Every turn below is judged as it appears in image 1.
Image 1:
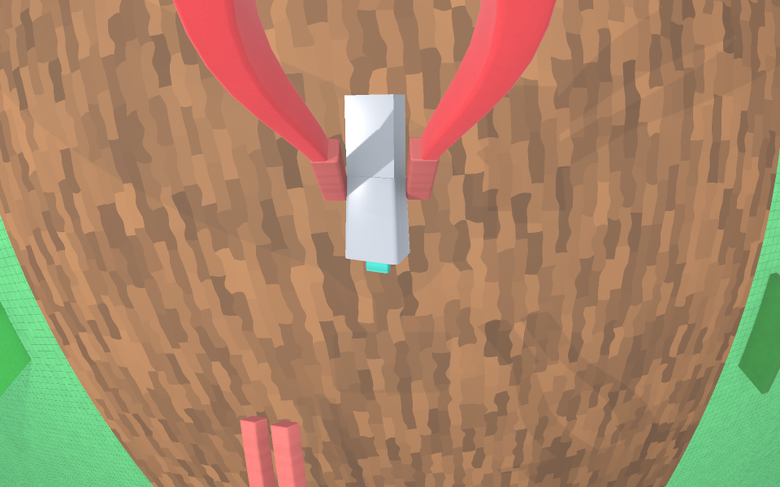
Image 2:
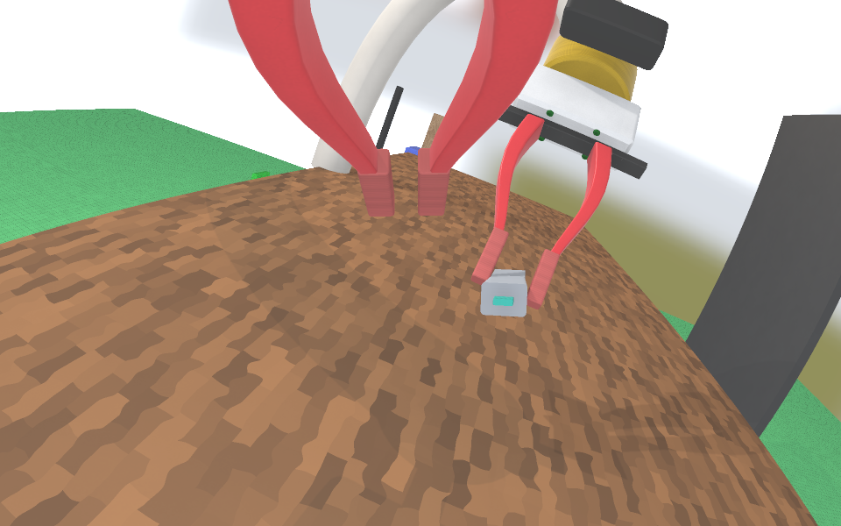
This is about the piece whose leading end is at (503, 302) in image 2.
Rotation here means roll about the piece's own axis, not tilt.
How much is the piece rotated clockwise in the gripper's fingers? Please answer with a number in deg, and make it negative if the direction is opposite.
21
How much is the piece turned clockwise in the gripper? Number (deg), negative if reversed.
21
